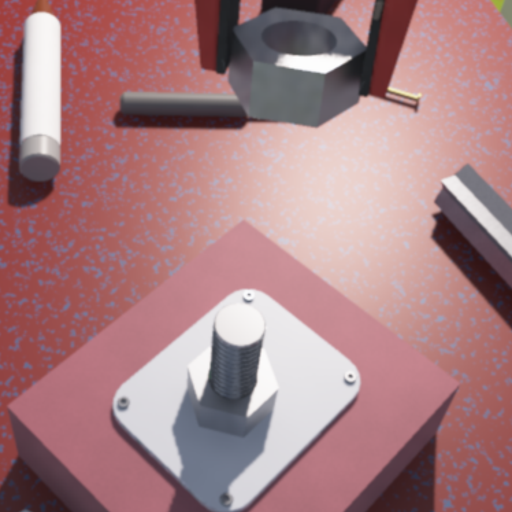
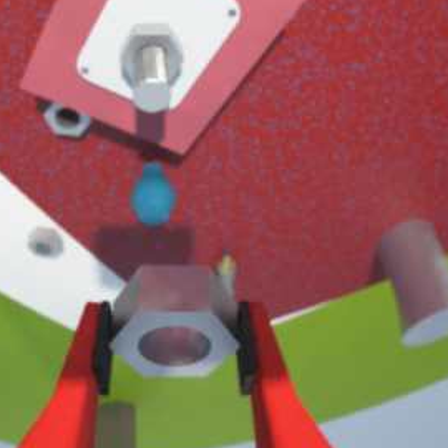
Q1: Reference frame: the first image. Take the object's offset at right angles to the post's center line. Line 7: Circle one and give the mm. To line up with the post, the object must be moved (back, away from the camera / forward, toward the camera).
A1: Forward, toward the camera, 1.6 mm
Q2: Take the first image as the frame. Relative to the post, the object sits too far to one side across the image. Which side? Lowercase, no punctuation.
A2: right
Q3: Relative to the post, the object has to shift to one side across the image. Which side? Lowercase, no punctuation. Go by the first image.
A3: left
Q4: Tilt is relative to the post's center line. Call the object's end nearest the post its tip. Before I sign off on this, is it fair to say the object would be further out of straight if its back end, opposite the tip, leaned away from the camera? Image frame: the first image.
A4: Yes
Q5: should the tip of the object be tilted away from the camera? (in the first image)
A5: yes
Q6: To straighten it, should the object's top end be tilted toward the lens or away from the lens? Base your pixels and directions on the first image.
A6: Toward the lens, 11 degrees.
